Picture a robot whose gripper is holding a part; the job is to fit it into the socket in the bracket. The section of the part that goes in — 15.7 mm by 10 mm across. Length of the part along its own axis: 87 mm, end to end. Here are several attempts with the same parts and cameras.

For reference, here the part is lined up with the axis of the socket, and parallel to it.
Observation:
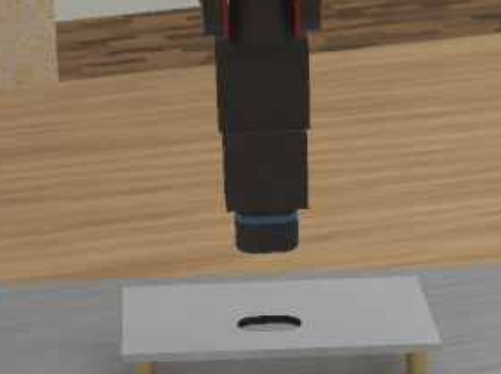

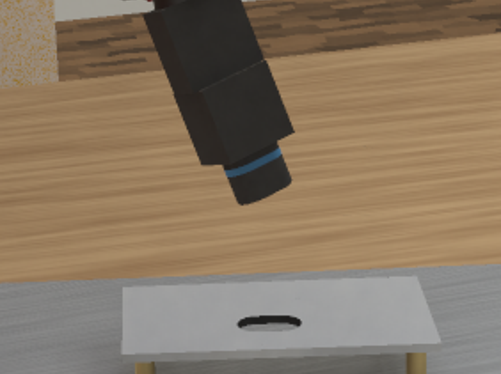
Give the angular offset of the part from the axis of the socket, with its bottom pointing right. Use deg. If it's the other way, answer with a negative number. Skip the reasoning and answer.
19
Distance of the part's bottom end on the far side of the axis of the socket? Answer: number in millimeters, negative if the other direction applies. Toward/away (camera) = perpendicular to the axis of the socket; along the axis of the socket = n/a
9
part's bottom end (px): x=265, y=193
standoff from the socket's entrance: 32 mm

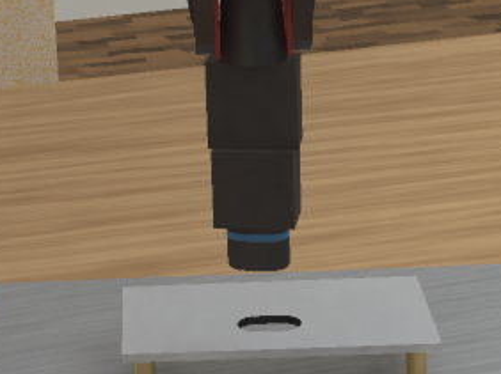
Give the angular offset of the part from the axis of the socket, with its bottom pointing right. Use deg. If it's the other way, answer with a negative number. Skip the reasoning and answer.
0
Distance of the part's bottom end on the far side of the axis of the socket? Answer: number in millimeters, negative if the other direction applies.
0
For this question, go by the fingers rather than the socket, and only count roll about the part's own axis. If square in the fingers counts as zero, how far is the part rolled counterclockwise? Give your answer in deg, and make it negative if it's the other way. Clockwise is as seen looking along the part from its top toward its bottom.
-11
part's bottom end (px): x=259, y=264
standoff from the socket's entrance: 16 mm

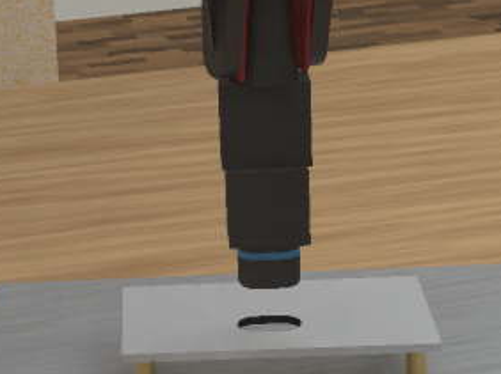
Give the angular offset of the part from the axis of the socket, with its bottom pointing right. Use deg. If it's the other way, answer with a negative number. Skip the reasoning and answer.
0
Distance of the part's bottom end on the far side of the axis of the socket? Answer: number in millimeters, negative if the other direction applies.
3
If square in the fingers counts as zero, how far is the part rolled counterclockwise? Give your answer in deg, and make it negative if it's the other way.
-23
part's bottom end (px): x=269, y=282
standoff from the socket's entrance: 10 mm

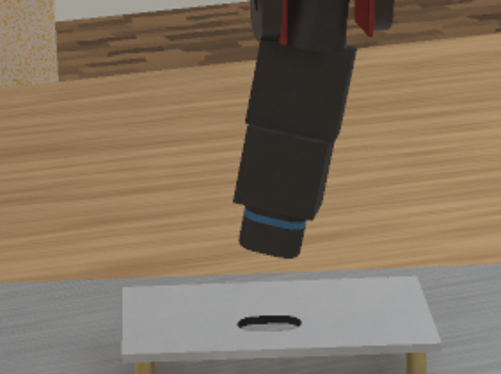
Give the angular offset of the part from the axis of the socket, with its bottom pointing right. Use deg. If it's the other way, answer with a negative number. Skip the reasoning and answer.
-12
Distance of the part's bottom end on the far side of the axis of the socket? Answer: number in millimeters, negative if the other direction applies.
-3
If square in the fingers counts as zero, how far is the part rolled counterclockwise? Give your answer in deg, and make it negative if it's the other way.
-25
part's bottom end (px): x=268, y=248
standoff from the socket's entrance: 21 mm

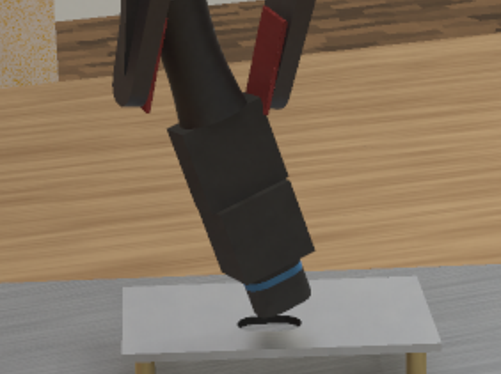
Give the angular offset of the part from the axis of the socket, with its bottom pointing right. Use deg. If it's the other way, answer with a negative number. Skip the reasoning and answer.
17
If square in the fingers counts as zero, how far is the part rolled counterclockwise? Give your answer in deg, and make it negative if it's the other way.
-2
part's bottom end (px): x=283, y=303
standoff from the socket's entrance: 5 mm

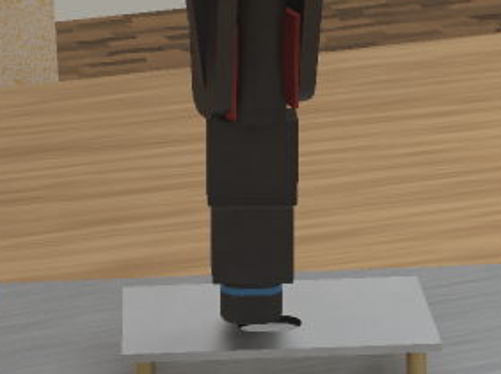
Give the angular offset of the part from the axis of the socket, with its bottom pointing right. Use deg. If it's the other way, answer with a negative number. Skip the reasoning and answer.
-2
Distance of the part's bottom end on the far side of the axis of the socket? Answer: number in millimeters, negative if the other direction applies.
2
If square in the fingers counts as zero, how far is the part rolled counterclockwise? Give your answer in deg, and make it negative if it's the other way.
-25
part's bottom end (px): x=251, y=316
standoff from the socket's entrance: 1 mm

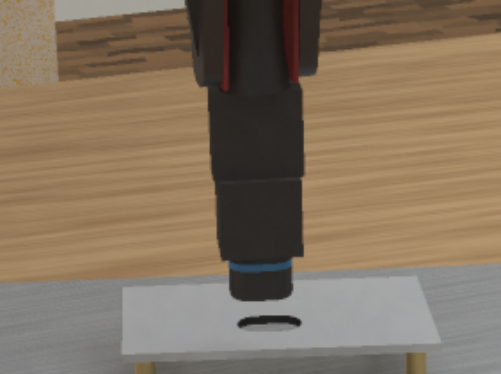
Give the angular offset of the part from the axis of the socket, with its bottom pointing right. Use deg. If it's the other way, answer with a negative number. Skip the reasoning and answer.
0
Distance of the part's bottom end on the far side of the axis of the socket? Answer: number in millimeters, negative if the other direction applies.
-6
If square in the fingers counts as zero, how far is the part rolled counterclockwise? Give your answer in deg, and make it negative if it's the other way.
-10
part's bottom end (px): x=261, y=294
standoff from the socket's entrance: 10 mm
